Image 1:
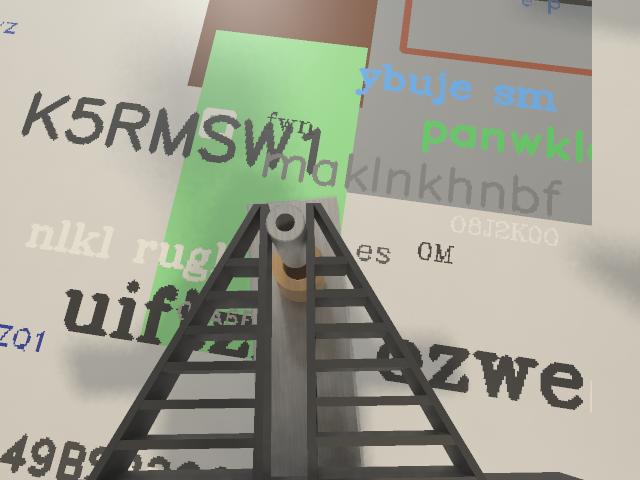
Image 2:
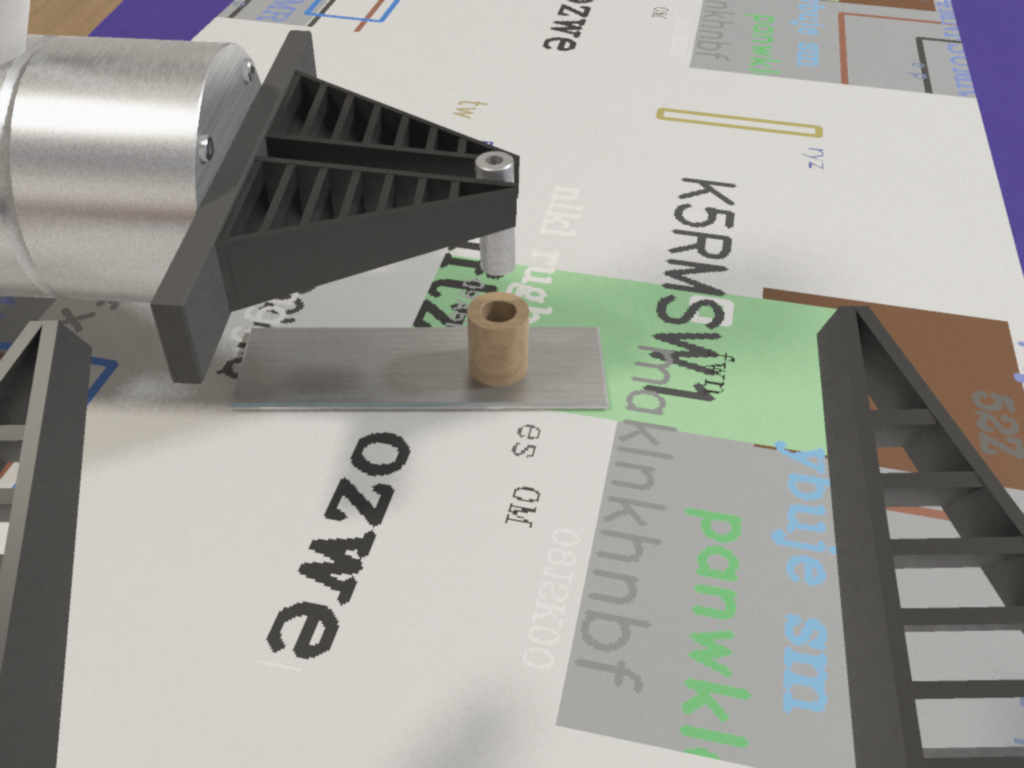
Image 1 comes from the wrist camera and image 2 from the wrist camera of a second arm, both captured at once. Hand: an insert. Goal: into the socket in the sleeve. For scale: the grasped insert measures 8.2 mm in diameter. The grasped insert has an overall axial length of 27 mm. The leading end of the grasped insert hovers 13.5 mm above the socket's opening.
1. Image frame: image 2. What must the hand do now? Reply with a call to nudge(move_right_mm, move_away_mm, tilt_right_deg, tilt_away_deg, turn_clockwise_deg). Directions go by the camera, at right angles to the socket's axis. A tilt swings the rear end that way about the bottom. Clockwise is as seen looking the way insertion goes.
nudge(0.0, 0.1, 2, -1, 0)
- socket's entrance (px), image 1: (298, 265)
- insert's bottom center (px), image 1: (295, 252)
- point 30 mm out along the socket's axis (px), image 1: (290, 233)
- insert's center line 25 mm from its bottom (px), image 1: (286, 225)
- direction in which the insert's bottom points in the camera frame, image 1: [0.03, 0.25, 0.97]
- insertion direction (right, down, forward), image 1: [0.01, 0.29, 0.96]
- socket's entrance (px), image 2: (498, 310)
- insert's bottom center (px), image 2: (498, 265)
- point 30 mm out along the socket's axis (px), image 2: (498, 204)
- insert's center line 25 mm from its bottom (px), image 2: (494, 169)
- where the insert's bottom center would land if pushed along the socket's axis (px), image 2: (498, 310)
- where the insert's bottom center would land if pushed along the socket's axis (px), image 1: (298, 265)
